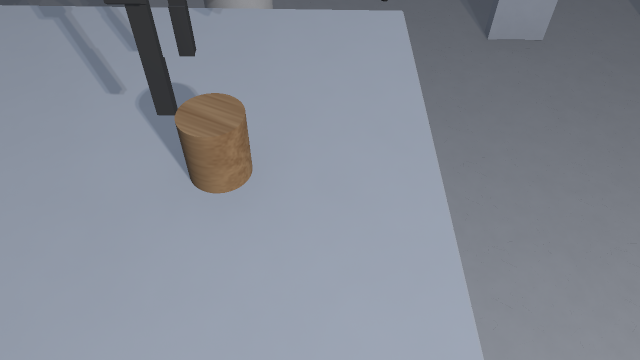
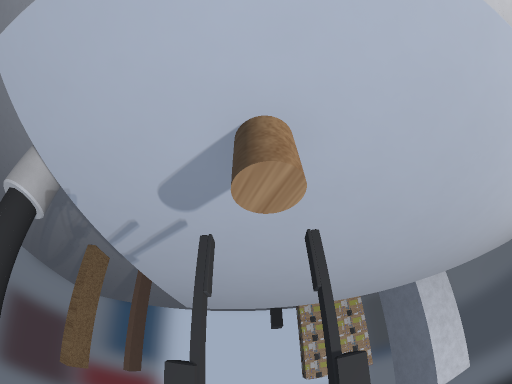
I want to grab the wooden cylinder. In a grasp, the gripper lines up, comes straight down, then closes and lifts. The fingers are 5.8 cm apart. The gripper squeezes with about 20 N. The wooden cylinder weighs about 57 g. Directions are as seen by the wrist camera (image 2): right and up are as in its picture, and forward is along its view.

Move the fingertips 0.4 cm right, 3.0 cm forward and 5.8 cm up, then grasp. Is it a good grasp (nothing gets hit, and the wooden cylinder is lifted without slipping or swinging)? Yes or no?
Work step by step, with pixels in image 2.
Open fingertips: [226, 154] and [301, 151]
Their height above the table: 1.3 cm
Way in: clear.
The fingers overlap it by 4.1 cm from their tips.
Width at the pads: 4.6 cm
Once gripped, the pads press on it head-on.
Weight: about 57 g
Center of mass: [266, 162], 0.2 cm horizontally from the middle of where it's gripped
The pads can hold that.
Answer: Yes

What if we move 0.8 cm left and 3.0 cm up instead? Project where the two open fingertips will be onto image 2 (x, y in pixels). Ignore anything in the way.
[200, 190] and [293, 185]

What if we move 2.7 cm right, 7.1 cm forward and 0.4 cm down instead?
[256, 227] and [315, 223]

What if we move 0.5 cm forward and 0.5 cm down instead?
[215, 243] and [304, 239]

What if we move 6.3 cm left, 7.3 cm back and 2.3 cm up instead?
[42, 206] and [148, 202]
